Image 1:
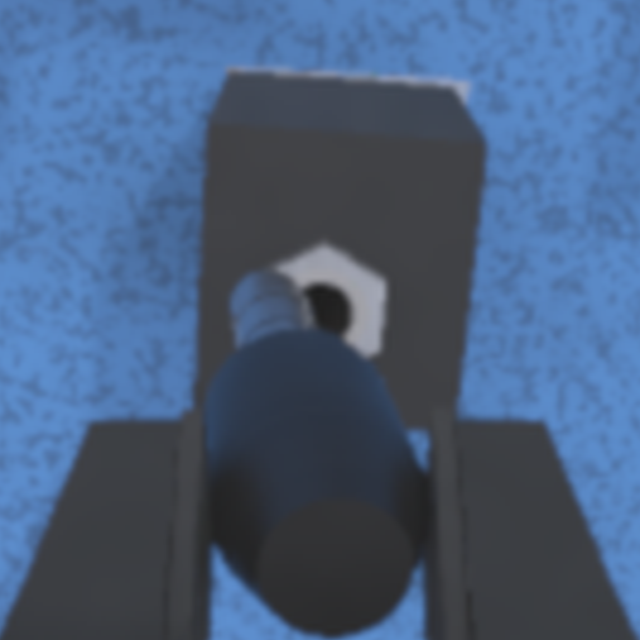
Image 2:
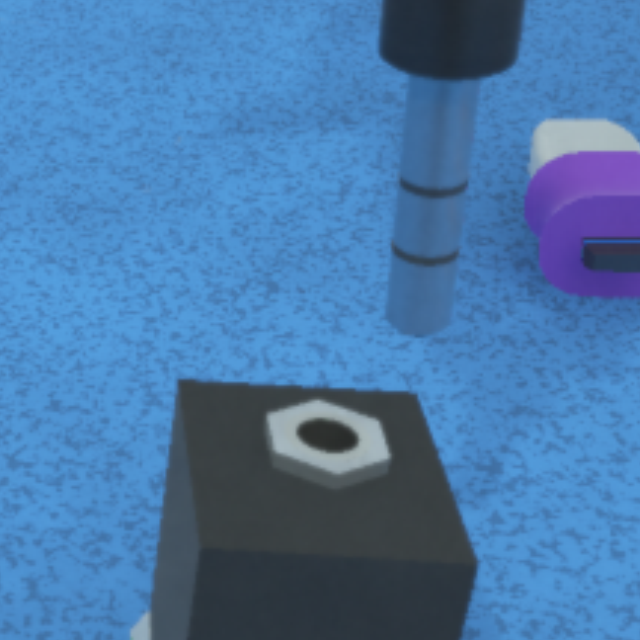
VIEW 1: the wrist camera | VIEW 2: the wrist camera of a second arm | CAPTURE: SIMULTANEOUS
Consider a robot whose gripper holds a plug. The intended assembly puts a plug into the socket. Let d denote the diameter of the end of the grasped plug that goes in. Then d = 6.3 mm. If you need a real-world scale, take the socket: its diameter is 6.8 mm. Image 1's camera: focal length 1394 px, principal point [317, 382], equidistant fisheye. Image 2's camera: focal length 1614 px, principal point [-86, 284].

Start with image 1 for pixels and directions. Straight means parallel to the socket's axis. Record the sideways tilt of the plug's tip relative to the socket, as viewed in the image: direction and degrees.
Left, 5.4°
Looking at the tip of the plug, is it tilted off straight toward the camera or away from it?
Away
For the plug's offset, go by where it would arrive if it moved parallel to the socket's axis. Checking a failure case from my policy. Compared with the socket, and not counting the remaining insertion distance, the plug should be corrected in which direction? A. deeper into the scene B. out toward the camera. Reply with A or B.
A
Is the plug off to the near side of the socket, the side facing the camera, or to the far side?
near
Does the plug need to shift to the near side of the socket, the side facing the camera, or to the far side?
far
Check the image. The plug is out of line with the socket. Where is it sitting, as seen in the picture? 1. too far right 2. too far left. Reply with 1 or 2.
2
